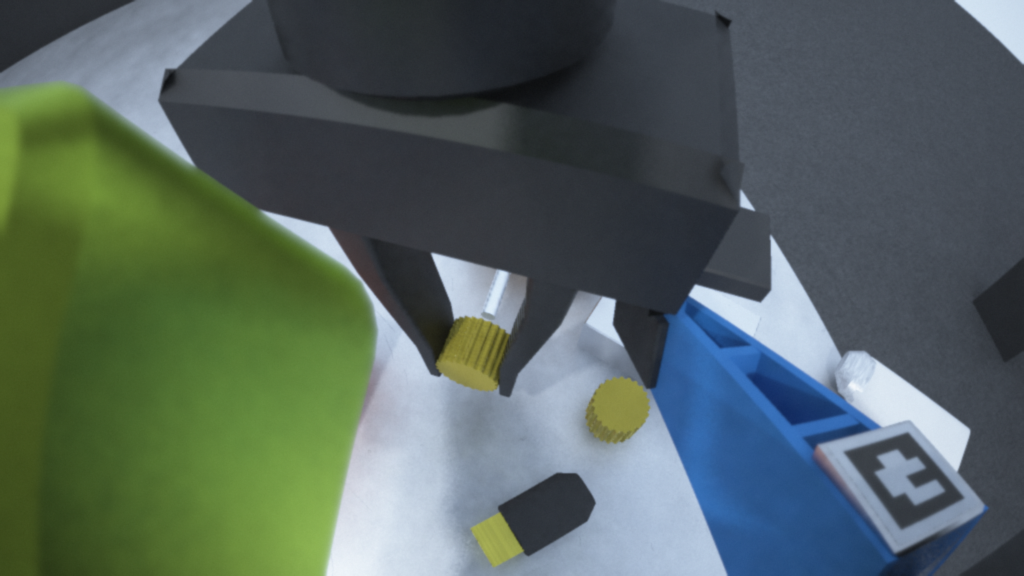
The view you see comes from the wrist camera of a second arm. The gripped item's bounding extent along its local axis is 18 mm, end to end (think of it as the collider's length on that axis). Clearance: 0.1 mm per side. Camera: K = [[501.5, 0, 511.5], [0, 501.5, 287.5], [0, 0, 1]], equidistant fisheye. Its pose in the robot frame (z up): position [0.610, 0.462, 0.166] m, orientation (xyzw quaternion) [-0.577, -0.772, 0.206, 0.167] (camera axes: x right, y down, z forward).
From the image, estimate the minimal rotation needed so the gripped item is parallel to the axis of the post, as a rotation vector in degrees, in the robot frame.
[0, 0, 2]
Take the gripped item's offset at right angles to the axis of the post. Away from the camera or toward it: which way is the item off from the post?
away
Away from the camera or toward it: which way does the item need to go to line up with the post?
toward
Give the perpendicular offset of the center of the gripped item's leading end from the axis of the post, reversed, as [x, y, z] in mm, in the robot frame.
[0.0, -0.3, 1.3]
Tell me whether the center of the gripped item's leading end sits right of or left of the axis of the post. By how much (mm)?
1 mm right
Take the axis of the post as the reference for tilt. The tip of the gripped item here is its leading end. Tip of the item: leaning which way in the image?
Right
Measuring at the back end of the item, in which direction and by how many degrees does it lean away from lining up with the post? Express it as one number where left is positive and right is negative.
+2°
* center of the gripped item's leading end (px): (483, 333)
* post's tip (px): (488, 316)
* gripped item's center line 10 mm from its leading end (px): (473, 357)
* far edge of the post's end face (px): (487, 319)
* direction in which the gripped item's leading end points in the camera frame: [0.31, -0.81, 0.50]
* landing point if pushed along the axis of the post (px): (488, 318)
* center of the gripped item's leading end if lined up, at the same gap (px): (482, 331)
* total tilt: 2°
